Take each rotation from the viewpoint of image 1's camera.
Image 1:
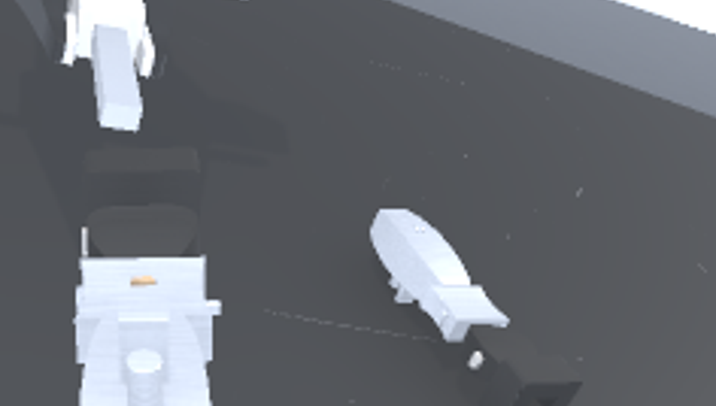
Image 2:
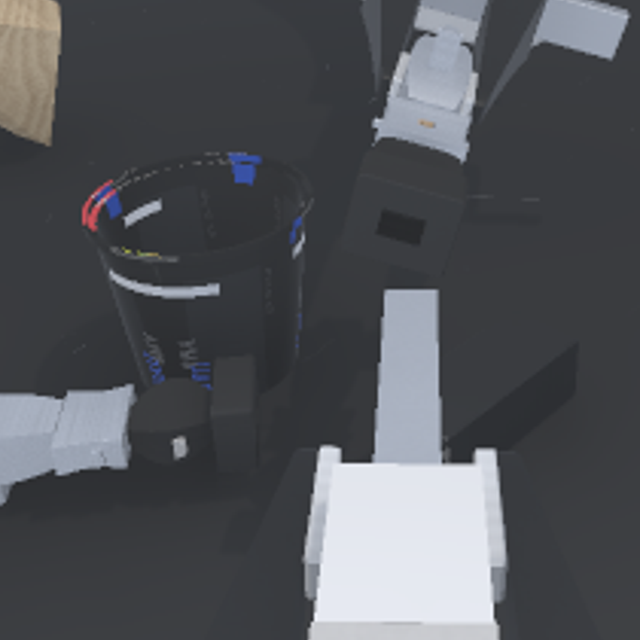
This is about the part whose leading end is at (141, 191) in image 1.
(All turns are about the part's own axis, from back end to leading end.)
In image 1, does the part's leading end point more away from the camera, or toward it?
Away

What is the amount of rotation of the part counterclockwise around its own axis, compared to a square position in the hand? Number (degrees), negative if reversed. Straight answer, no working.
0
